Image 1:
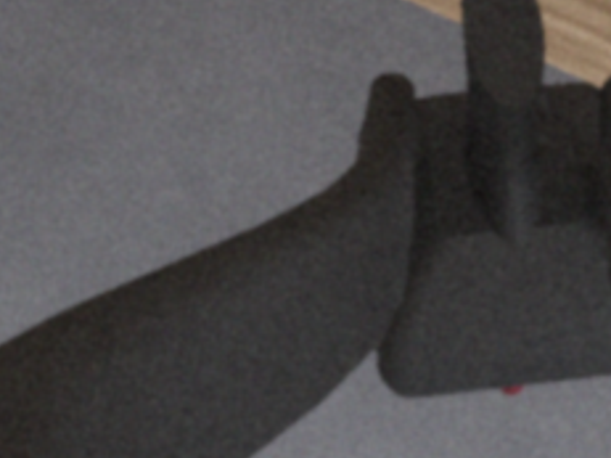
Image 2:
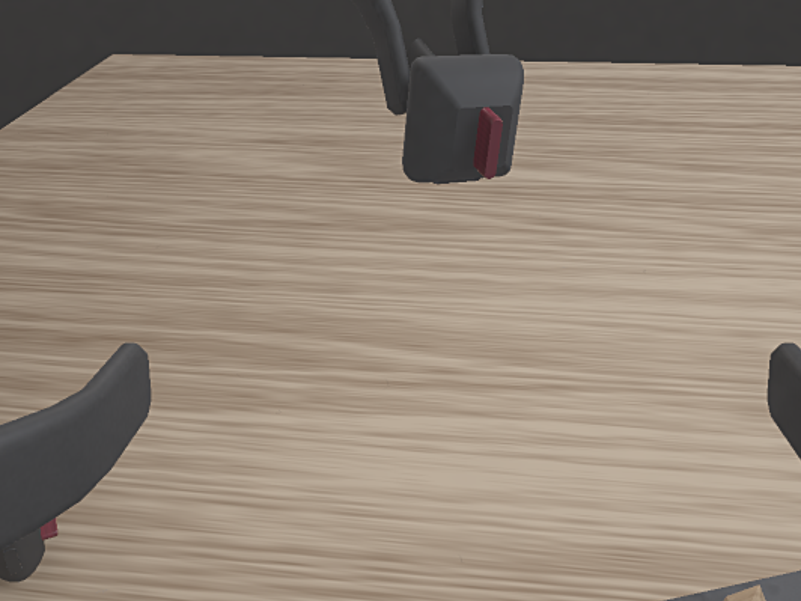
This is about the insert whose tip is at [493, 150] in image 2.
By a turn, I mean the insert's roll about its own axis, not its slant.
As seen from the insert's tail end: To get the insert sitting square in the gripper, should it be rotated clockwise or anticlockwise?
Clockwise
